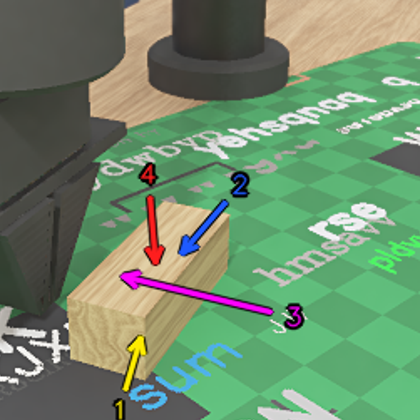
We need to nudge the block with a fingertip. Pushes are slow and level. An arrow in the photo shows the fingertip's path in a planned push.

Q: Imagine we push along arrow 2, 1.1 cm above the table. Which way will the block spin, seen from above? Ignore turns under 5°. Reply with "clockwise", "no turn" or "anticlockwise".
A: no turn
